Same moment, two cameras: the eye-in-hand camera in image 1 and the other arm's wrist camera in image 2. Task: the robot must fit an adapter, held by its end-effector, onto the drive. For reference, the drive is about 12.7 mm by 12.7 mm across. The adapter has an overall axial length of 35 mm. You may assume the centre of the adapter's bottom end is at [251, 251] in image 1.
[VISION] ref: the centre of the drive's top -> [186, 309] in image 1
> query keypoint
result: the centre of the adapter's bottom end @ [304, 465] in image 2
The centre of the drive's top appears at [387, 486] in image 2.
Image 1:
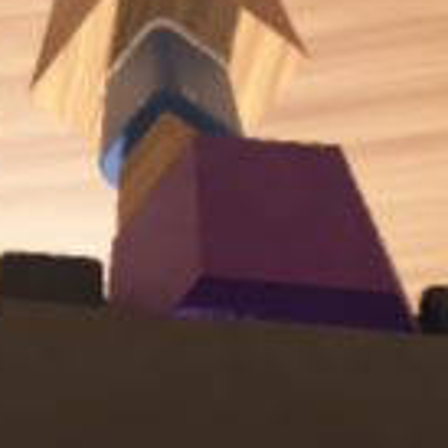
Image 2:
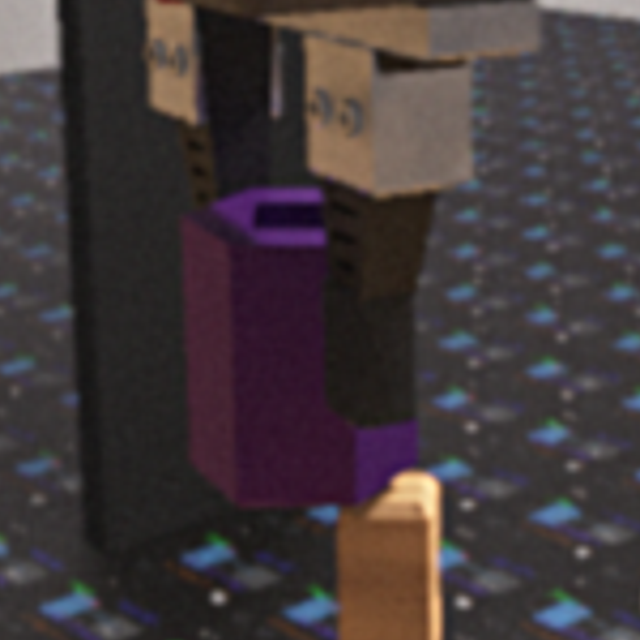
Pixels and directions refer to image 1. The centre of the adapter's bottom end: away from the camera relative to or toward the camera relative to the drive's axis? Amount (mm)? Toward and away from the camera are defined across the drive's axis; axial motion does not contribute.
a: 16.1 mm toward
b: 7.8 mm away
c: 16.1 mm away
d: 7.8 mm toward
d
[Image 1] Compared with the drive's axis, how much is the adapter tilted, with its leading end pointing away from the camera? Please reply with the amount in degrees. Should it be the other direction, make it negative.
1
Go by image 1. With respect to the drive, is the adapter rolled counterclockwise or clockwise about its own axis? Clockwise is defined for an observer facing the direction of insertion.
Counterclockwise
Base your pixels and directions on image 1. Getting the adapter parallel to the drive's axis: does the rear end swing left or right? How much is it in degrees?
2° right
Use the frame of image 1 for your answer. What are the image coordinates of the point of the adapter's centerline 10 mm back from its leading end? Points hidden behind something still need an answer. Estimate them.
[257, 292]
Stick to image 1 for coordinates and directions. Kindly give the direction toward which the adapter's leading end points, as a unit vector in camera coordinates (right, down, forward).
[0.13, -0.37, 0.92]
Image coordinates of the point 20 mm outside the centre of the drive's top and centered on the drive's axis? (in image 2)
[385, 344]
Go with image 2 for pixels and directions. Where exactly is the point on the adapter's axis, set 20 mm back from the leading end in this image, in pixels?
[301, 324]
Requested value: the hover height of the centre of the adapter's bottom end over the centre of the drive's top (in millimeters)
2.9
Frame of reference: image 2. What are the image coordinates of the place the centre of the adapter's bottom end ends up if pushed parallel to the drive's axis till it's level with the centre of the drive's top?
[304, 485]
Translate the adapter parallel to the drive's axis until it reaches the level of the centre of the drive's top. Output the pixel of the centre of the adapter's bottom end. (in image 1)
[248, 240]
